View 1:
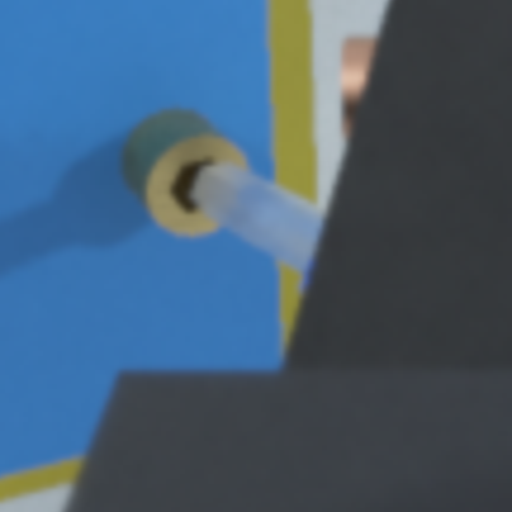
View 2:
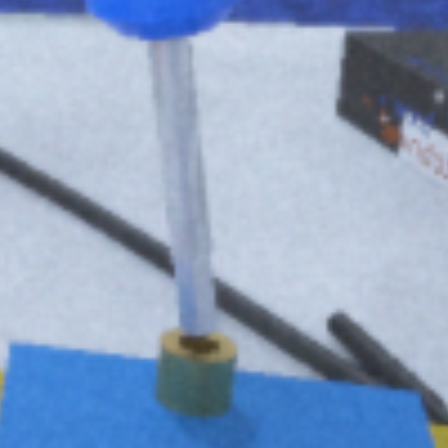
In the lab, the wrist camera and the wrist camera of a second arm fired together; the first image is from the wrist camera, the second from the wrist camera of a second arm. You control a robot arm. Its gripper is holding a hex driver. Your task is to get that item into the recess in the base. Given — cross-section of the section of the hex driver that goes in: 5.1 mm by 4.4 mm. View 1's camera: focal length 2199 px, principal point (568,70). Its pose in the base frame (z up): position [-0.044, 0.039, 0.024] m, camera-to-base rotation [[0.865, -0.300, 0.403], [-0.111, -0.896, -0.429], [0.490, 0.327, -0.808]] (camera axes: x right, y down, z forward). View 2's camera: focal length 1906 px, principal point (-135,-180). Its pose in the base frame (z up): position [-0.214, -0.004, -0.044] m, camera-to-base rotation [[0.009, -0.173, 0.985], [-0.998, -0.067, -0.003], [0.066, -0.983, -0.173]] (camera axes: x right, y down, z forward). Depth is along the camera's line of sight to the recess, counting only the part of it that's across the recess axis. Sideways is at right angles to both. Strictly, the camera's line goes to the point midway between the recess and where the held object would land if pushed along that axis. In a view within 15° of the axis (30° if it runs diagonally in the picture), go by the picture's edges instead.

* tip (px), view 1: (217,189)
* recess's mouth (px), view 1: (199,186)
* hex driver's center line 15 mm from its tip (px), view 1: (281,224)
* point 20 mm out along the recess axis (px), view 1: (287,278)
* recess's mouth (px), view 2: (198,344)
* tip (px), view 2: (199,329)
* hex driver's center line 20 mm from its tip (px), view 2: (182,171)
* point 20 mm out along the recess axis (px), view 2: (214,187)
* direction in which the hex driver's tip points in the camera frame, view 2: [0.12, 0.98, 0.14]
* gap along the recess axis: 1 mm
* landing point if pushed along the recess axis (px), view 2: (198,340)
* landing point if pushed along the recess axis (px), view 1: (211,183)
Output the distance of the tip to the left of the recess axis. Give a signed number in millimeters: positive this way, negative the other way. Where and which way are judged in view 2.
0
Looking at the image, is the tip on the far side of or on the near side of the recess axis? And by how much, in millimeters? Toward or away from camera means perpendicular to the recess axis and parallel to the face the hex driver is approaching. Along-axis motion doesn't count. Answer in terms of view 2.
far side, 1 mm
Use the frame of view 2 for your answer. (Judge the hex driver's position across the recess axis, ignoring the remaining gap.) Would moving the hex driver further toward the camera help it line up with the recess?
Yes
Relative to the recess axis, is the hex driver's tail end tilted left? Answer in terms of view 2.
yes
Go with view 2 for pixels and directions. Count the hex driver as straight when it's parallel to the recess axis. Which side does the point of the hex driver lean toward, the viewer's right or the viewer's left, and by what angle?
The viewer's right, 11°
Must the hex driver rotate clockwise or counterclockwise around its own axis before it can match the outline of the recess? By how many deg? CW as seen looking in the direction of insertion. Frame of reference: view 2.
0 degrees
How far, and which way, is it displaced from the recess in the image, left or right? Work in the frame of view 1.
1 mm right
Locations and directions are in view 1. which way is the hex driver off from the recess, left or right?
right
